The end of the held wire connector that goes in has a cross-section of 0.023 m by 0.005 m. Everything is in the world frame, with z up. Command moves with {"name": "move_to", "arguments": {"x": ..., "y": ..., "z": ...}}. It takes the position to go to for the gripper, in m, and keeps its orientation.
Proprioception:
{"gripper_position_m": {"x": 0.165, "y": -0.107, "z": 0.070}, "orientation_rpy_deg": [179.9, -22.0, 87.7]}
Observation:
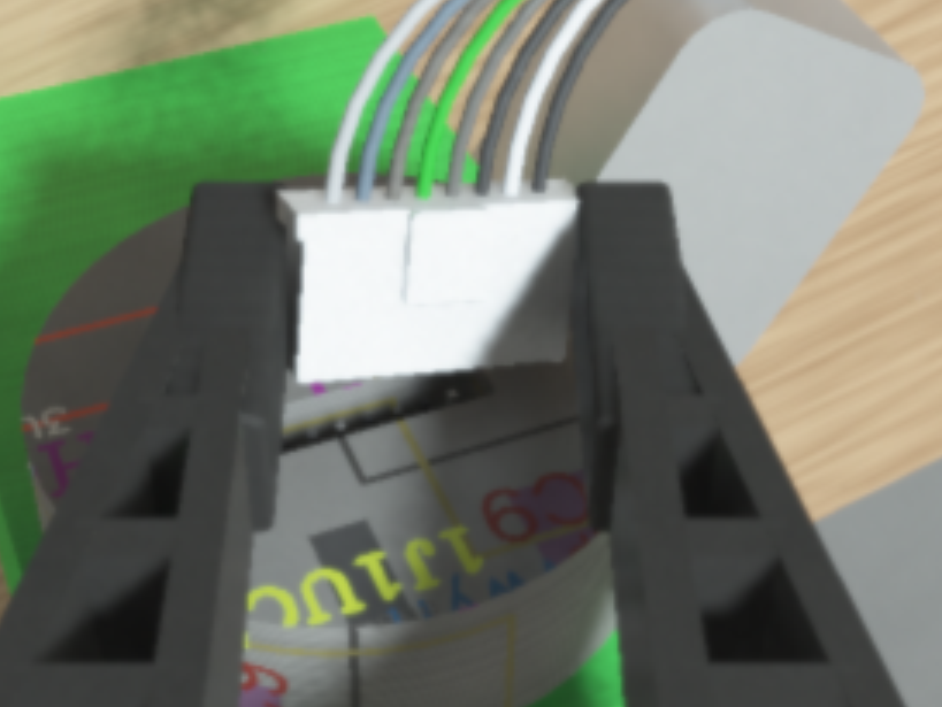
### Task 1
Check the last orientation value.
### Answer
[179.9, -22.0, 87.7]
